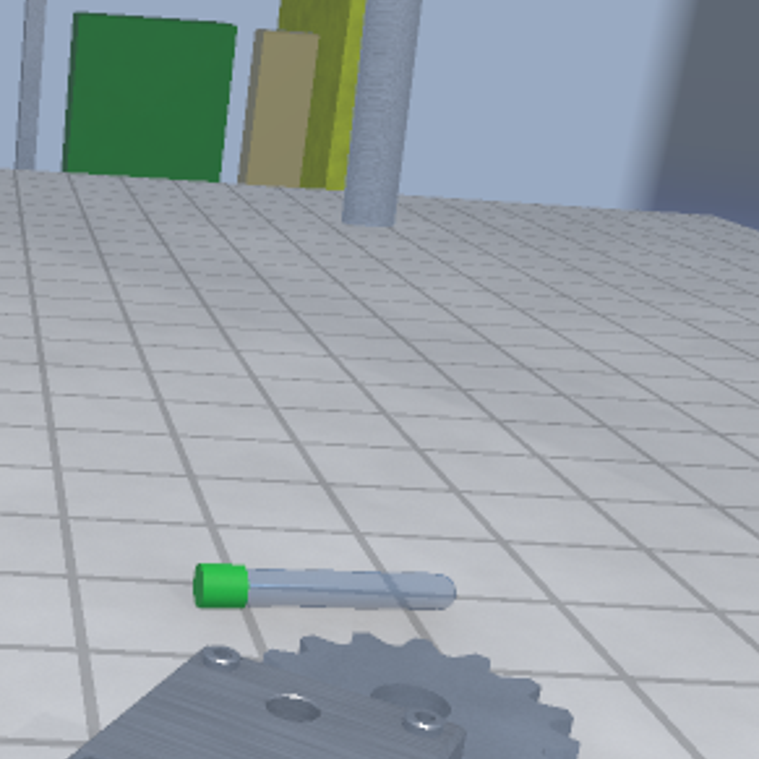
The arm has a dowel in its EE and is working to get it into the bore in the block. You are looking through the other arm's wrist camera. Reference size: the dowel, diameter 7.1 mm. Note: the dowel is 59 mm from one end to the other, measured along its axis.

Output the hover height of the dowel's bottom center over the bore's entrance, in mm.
74.5
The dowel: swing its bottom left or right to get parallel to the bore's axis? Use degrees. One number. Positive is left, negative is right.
2
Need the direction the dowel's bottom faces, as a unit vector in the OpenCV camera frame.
[-0.04, 0.95, 0.31]
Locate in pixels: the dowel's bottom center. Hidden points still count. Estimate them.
[367, 223]
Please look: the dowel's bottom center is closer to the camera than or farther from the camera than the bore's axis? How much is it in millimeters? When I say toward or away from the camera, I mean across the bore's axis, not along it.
0.6 mm closer
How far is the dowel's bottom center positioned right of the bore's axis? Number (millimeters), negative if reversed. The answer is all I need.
0.3
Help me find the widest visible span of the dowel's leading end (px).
53
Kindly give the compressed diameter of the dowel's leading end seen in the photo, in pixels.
6
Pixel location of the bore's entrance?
[292, 707]
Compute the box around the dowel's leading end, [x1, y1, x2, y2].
[341, 219, 394, 227]
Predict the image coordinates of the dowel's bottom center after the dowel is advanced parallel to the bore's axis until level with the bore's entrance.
[294, 709]
